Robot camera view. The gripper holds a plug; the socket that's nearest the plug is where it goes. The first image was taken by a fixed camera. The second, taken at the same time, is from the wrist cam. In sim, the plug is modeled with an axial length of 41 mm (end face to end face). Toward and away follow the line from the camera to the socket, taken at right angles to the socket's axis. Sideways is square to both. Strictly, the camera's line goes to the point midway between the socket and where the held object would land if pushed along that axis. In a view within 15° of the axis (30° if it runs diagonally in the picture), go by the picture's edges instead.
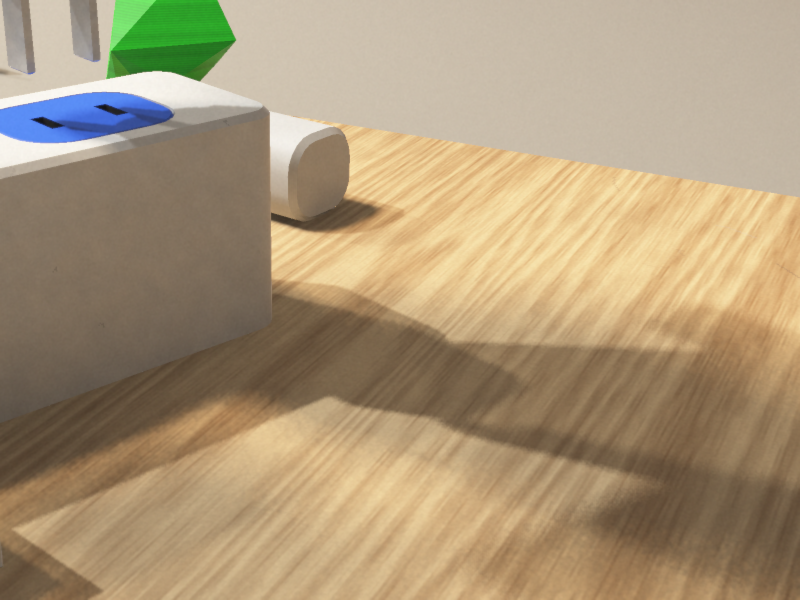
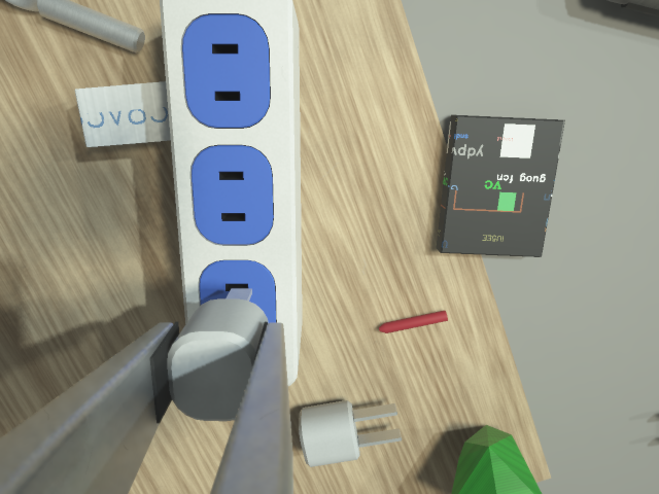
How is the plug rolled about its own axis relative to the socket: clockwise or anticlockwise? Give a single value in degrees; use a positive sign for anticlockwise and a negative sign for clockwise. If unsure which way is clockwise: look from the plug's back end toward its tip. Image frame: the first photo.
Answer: 0.0
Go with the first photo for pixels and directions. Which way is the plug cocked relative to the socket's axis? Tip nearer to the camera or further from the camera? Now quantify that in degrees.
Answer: Further, 0.6°
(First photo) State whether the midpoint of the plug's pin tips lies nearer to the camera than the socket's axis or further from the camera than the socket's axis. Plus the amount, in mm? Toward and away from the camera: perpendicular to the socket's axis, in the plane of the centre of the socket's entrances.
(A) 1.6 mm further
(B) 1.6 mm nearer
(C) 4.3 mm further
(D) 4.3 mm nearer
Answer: A
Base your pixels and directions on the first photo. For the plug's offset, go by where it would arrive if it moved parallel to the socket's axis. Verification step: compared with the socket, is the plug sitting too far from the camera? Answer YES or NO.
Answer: YES
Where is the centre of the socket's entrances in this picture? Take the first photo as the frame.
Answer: [79, 115]
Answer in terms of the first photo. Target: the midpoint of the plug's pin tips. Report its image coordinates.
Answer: [55, 64]
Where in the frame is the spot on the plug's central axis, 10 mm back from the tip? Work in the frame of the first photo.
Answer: [50, 6]
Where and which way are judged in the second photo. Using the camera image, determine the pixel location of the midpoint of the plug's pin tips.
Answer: [242, 309]
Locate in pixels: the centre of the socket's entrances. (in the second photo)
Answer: [237, 305]
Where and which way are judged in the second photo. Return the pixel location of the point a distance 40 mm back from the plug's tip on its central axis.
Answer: [214, 377]
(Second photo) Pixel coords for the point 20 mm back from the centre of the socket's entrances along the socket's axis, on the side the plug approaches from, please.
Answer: [226, 332]
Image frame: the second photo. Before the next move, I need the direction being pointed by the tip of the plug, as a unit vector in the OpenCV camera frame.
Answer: [0.00, -0.25, 0.97]
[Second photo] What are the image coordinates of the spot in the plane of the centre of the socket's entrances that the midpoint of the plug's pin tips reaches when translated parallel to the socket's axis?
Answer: [247, 299]
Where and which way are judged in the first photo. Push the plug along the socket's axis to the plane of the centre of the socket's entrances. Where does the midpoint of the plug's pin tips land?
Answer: [59, 114]
